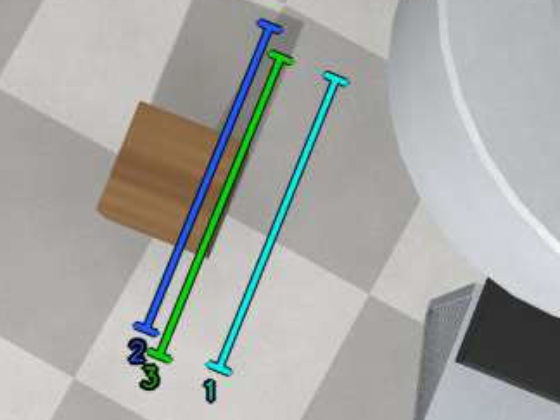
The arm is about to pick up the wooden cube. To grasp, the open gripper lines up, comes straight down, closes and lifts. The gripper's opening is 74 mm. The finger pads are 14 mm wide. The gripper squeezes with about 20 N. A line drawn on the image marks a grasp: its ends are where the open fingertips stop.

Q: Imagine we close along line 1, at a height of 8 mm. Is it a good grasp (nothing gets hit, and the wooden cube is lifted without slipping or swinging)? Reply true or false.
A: false
